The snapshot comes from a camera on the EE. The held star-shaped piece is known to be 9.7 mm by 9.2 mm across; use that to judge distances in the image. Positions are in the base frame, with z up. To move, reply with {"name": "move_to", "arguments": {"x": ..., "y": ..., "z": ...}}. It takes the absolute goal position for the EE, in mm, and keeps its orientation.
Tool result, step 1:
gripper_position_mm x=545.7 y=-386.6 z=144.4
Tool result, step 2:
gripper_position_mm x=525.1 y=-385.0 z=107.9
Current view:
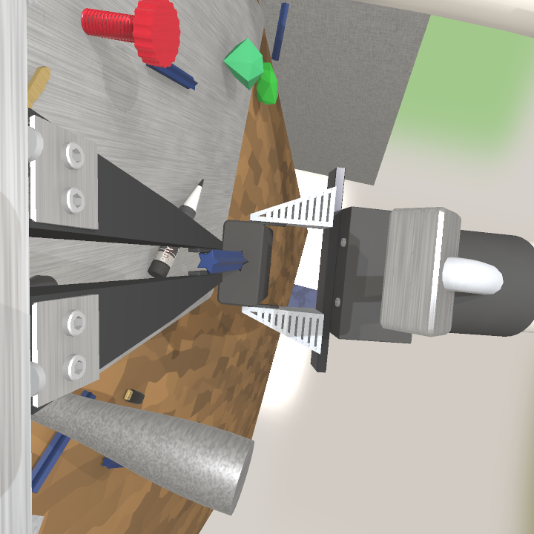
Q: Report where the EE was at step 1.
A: x=545.7 y=-386.6 z=144.4
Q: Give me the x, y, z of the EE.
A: x=525.1 y=-385.0 z=107.9
